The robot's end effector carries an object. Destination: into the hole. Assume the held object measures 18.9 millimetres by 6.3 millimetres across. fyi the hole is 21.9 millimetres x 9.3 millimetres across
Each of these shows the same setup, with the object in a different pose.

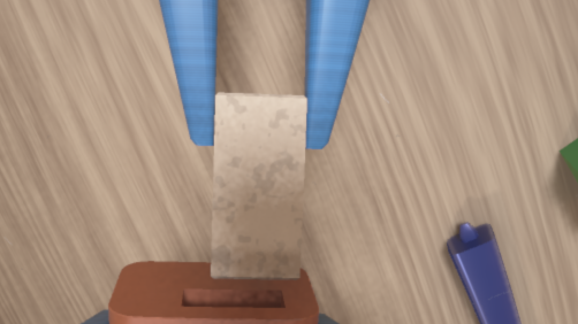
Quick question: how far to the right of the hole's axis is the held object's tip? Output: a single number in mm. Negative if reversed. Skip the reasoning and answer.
+4.4
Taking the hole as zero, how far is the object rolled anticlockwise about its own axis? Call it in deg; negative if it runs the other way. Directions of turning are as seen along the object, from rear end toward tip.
0
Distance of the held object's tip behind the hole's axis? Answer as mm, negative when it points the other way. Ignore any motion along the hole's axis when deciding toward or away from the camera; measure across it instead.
+1.7
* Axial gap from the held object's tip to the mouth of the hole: 4.6 mm

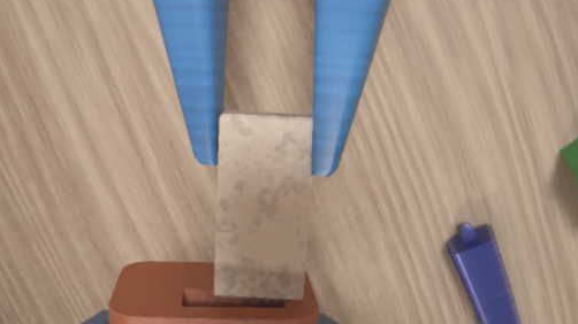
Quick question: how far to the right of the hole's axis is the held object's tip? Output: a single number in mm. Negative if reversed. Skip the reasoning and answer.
+5.4
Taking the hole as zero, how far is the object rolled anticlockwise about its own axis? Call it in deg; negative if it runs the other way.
-4
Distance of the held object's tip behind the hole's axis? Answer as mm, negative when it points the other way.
+0.4
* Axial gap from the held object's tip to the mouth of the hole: 1.0 mm

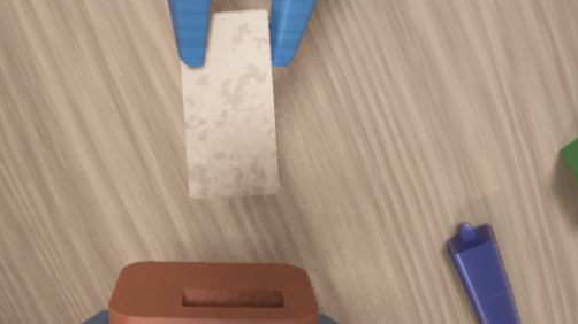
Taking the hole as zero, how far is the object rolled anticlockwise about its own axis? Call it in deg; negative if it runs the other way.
-7
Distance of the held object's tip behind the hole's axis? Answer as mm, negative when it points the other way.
+5.3
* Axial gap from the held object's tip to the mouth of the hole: 21.7 mm

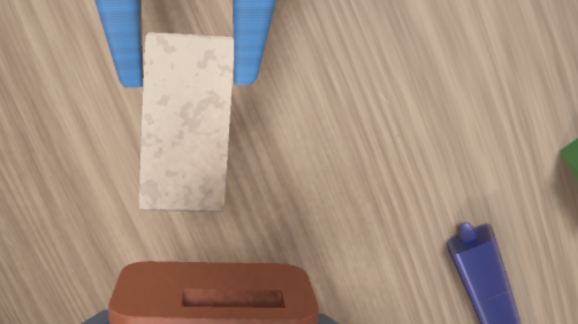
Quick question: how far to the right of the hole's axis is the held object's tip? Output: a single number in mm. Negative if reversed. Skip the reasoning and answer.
-11.9
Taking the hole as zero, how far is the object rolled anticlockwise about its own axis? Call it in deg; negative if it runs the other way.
+7
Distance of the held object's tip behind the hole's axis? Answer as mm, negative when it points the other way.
+12.7
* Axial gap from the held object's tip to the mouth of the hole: 16.4 mm

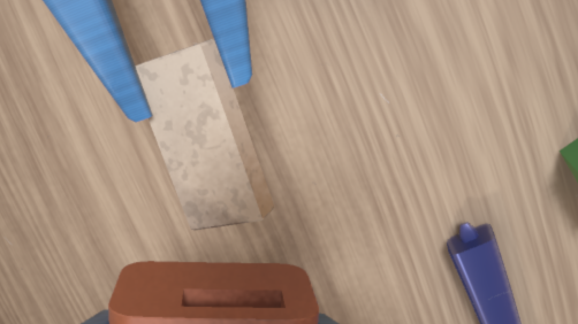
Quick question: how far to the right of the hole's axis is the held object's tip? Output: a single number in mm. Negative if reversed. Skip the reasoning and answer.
-0.5
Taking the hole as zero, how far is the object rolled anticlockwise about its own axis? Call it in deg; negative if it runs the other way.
-30
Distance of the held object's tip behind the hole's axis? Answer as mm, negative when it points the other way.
+8.5
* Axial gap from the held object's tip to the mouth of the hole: 15.0 mm

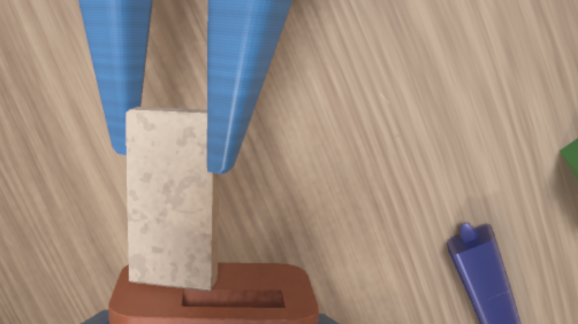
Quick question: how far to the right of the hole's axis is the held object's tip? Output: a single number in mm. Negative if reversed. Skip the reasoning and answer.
-13.2
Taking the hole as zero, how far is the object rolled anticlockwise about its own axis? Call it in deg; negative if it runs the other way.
-13
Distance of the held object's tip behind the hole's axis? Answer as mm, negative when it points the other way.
+7.0
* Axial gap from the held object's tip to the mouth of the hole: 0.6 mm

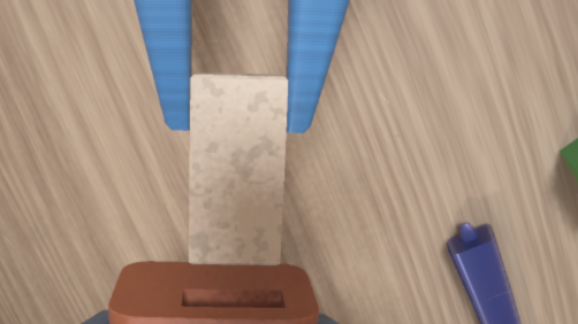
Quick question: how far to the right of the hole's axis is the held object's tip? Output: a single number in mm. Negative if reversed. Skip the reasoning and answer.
0.0
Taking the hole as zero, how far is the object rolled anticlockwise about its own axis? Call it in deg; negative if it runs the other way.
0
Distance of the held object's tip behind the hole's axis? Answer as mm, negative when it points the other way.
0.0
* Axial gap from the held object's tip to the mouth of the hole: 8.8 mm

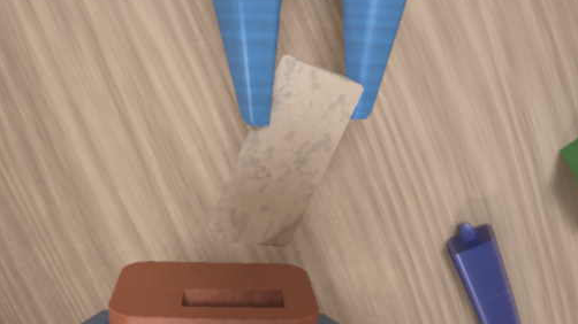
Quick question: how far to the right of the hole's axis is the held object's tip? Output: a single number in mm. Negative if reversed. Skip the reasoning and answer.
+2.8
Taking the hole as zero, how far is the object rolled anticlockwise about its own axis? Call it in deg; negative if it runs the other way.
+36
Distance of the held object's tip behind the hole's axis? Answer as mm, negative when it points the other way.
+2.7
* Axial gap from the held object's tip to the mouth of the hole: 13.0 mm
